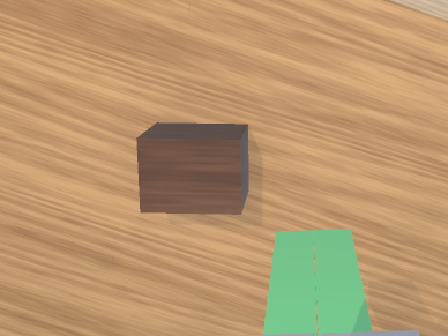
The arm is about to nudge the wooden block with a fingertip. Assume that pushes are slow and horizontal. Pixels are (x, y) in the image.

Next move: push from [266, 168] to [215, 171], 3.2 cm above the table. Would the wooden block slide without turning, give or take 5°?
Yes

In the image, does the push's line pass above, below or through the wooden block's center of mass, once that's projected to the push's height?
Through it

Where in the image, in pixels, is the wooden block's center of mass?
[196, 166]

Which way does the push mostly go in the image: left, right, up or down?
left
